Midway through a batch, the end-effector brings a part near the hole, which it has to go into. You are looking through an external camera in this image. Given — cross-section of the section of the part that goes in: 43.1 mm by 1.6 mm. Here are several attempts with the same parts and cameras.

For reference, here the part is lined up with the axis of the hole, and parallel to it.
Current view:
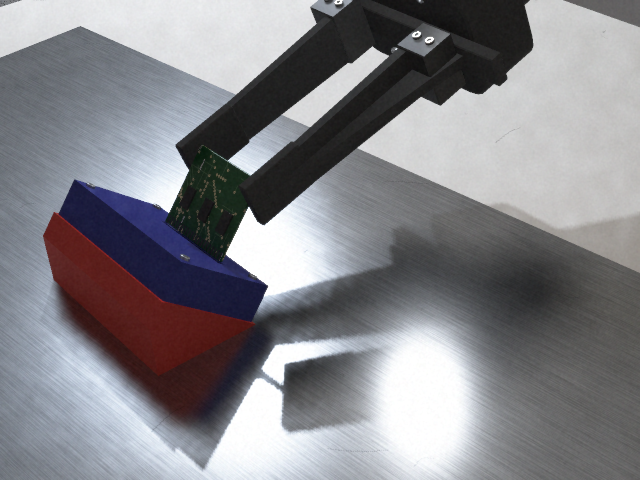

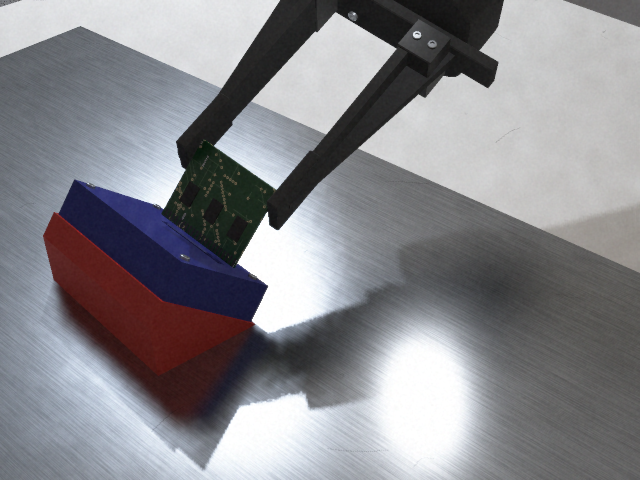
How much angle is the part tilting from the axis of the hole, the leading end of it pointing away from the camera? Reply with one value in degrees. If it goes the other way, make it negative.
4.2

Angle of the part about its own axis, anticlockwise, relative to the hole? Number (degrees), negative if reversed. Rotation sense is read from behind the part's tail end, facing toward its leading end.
19.4

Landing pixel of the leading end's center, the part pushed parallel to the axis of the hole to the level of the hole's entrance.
(195, 245)

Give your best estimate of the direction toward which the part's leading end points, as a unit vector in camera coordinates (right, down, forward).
[-0.50, 0.85, 0.19]

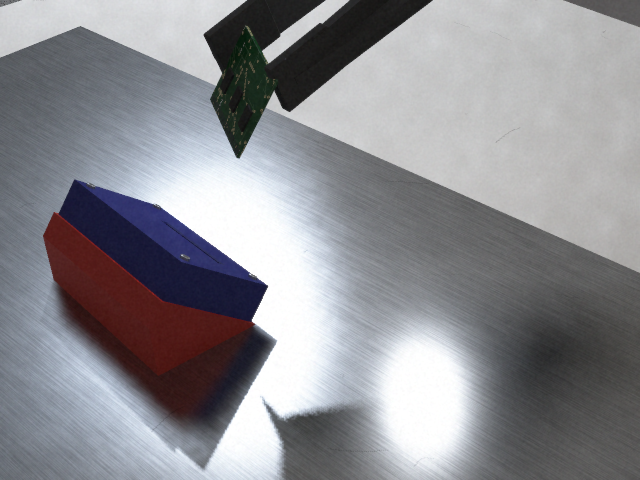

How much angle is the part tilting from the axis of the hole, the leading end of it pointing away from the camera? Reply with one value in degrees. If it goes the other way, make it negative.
21.9

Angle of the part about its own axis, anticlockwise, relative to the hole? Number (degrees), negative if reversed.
-12.1

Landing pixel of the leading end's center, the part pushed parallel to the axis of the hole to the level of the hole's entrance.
(172, 236)

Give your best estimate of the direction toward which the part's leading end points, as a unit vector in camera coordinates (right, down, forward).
[-0.44, 0.76, 0.48]

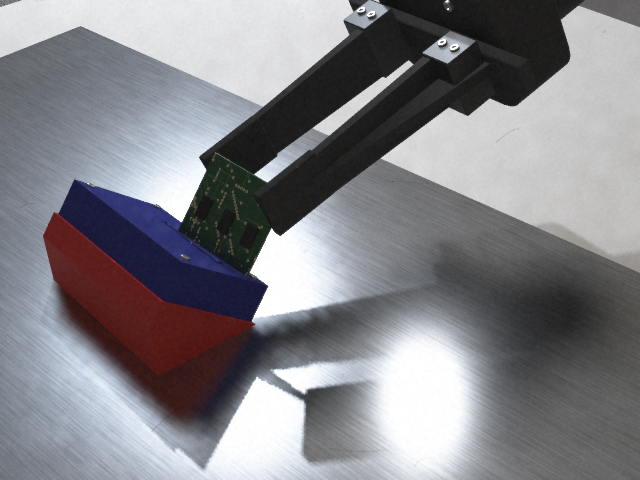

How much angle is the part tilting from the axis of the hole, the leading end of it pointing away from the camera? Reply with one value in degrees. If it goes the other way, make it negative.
0.0

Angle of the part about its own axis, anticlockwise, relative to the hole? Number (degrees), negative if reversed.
10.0

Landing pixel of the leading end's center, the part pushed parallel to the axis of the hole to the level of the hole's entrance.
(210, 256)

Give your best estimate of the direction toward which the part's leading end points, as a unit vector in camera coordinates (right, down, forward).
[-0.44, 0.89, 0.13]

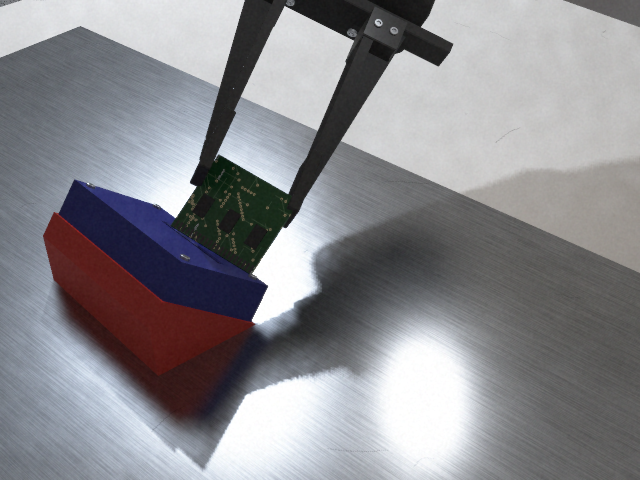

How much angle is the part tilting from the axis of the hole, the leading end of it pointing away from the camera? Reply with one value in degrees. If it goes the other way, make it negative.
-14.9

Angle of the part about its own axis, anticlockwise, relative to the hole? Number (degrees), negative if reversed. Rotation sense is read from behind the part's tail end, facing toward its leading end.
25.1

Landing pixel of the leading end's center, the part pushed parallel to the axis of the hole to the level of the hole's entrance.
(209, 252)

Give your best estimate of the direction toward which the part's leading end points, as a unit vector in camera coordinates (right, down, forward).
[-0.54, 0.83, -0.14]

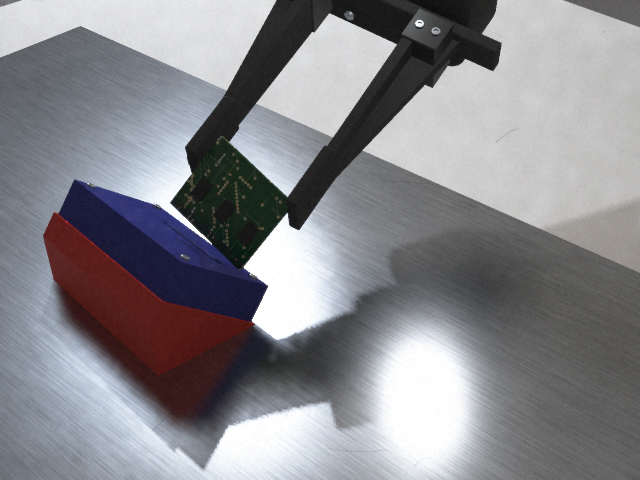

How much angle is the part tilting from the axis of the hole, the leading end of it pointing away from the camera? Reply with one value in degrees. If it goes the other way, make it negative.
11.7

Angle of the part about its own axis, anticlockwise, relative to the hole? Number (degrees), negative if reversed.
27.2

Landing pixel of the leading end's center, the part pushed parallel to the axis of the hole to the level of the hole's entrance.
(199, 248)

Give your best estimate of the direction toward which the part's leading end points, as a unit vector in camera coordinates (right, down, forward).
[-0.61, 0.74, 0.30]

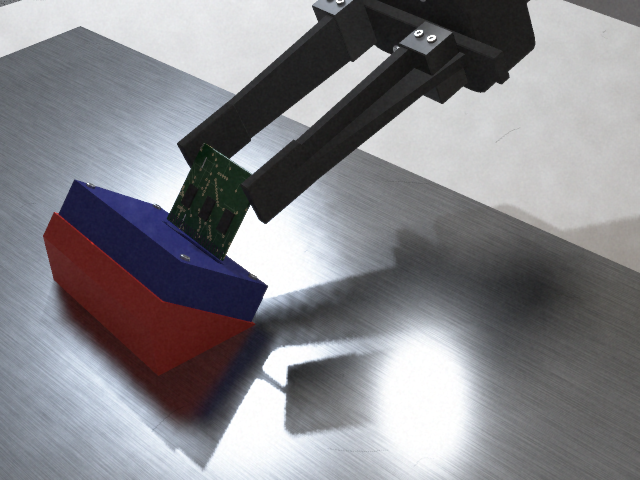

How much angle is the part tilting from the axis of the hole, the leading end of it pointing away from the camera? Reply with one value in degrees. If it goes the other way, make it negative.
0.5

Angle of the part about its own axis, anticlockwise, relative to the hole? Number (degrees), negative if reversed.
0.0

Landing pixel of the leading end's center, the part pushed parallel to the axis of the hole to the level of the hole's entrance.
(192, 242)

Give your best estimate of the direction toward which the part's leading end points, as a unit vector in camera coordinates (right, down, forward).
[-0.45, 0.89, 0.13]
